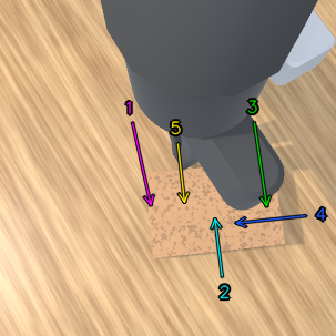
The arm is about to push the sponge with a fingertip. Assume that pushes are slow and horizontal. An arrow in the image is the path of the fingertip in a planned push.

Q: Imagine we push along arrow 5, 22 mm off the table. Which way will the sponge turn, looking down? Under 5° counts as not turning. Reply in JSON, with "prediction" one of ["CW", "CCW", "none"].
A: {"prediction": "CCW"}
